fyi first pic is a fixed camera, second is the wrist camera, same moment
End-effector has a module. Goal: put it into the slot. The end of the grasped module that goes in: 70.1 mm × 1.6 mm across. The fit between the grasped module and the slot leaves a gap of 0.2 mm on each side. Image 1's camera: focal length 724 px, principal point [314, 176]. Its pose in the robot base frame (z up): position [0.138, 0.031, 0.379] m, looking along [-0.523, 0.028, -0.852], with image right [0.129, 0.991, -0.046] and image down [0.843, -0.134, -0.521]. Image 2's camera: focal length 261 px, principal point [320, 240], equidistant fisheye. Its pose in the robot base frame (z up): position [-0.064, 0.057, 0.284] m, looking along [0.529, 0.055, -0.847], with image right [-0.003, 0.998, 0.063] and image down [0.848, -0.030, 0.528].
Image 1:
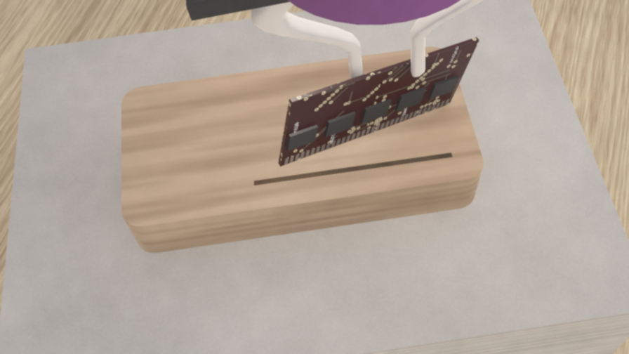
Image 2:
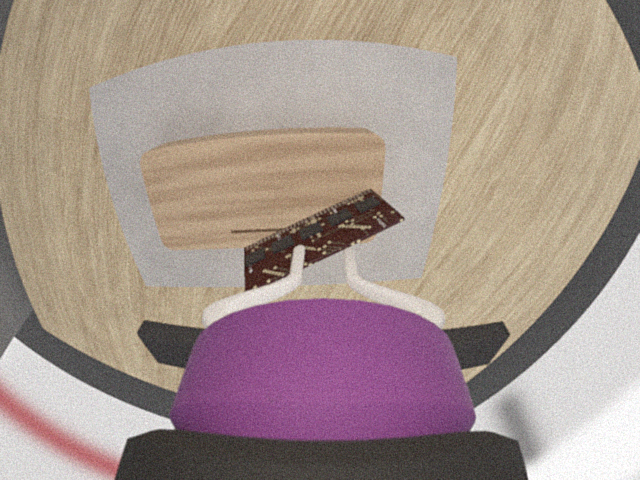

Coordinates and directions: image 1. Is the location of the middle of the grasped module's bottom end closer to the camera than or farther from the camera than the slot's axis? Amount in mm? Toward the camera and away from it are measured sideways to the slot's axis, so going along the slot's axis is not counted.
farther, 10.8 mm
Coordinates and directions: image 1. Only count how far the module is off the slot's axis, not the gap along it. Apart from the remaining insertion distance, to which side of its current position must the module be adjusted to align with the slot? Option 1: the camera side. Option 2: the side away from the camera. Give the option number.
1
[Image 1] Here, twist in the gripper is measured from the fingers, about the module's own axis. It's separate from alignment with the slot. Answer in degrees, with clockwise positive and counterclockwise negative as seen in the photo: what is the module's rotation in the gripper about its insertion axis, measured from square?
-21°
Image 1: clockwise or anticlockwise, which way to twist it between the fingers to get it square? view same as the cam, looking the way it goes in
clockwise
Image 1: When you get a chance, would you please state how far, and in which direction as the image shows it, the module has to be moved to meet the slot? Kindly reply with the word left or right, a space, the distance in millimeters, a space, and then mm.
left 4.9 mm
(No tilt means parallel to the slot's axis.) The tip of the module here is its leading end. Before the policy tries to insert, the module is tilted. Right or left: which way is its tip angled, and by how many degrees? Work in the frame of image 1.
Left, 11 degrees
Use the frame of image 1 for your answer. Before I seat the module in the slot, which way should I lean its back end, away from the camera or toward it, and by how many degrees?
Toward the camera, by 2 degrees.
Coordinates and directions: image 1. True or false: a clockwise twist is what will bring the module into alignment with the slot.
True
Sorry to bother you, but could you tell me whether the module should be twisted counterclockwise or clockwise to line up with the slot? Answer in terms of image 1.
Clockwise
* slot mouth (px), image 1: [353, 168]
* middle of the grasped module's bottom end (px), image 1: [367, 132]
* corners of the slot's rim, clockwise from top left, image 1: [256, 180], [448, 152], [449, 157], [256, 185]
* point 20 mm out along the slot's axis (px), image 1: [353, 136]
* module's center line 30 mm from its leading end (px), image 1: [386, 75]
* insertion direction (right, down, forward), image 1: [0.05, 0.52, 0.85]
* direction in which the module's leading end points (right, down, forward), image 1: [-0.14, 0.55, 0.83]
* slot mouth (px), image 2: [294, 229]
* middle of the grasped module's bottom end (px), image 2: [307, 218]
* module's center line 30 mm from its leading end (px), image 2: [323, 251]
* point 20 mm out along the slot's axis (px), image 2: [294, 250]
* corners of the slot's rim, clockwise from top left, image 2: [232, 230], [358, 225], [358, 228], [233, 233]
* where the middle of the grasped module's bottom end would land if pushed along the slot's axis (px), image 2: [307, 212]
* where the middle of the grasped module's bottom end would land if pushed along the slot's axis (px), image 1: [367, 143]
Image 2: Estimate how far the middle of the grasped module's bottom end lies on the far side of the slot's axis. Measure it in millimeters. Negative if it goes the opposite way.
-10.0
